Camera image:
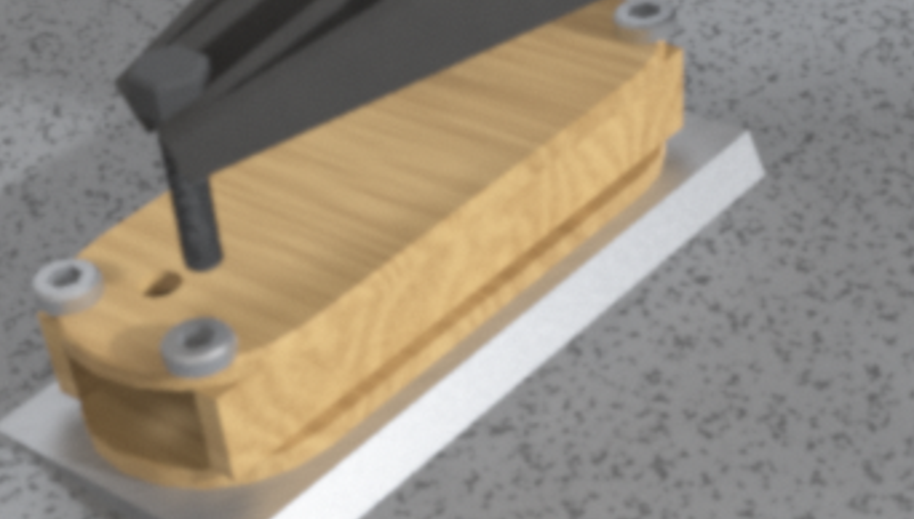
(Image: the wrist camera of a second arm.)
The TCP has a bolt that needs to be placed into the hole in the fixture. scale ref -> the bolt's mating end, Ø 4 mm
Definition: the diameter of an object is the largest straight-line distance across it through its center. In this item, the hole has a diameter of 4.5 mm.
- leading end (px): (203, 260)
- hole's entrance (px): (159, 283)
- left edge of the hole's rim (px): (136, 289)
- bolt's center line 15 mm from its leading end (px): (177, 121)
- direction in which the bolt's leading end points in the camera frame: [0.10, 0.66, 0.74]

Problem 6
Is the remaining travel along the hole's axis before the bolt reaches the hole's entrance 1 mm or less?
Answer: no
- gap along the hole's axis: 4 mm
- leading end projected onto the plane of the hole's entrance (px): (211, 295)
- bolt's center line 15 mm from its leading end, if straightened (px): (172, 116)

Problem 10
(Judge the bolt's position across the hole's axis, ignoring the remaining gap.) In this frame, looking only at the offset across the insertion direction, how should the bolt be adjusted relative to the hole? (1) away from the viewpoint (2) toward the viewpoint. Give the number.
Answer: 1

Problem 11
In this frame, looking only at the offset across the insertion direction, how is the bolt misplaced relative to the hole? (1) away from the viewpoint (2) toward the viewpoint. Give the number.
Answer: 2

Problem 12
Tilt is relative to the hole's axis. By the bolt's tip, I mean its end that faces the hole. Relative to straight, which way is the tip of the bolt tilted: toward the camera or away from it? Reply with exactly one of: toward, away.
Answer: away

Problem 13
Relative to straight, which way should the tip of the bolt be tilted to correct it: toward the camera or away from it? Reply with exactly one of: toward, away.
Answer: toward

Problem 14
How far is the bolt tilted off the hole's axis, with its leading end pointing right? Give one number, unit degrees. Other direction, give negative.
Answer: -1
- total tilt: 4 deg
